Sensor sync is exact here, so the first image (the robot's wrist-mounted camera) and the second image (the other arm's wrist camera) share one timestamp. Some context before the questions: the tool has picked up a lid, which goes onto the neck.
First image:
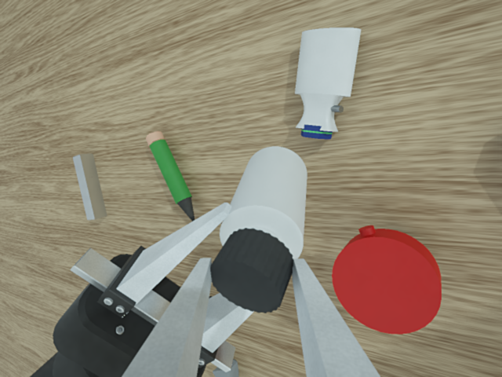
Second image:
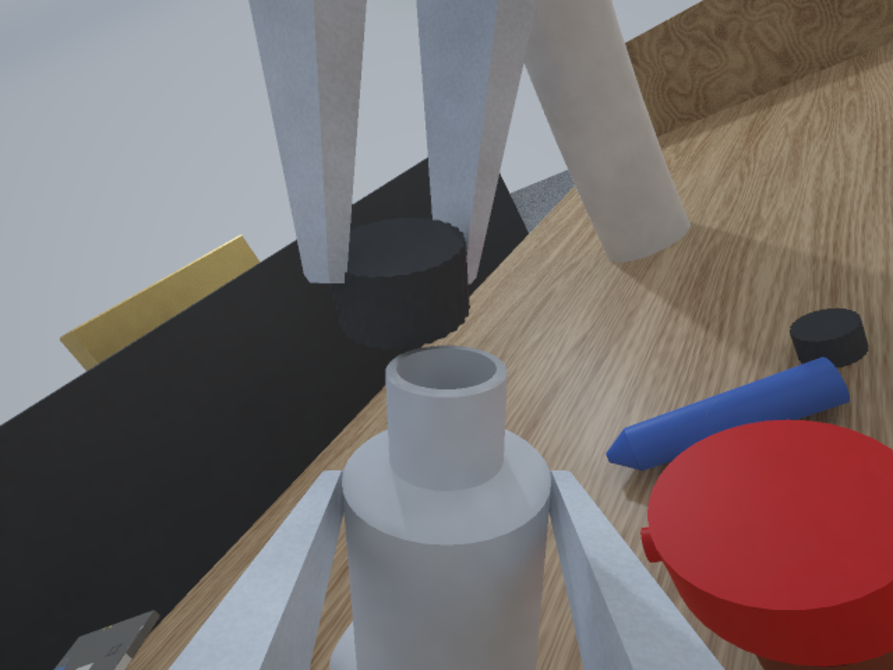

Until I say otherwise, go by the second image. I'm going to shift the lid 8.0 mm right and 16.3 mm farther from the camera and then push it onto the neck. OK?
No. That move goes the wrong way. Swing the lid's rear end 5.2° right and 12.9° farther from the camera, pivoting on its leading end. Move the lid 8.0 mm right and 16.3 mm closer to the camera. Then slide it straight on.
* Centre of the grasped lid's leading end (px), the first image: [259, 254]
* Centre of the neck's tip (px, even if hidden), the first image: [252, 275]
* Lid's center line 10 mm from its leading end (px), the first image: [249, 275]
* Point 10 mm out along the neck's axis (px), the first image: [247, 294]
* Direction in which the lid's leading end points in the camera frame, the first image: [0.38, -0.58, 0.72]
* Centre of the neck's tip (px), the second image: [446, 367]
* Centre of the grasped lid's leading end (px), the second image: [404, 311]
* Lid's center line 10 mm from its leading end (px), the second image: [398, 268]
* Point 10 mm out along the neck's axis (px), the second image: [446, 315]
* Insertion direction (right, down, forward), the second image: [0.00, 0.94, 0.35]
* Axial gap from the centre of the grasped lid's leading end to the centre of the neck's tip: 5.5 mm
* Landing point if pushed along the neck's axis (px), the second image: [405, 336]
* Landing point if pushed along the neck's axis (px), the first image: [262, 245]

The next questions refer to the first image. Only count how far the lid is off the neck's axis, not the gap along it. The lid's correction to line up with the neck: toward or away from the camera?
Away

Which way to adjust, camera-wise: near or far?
Far.
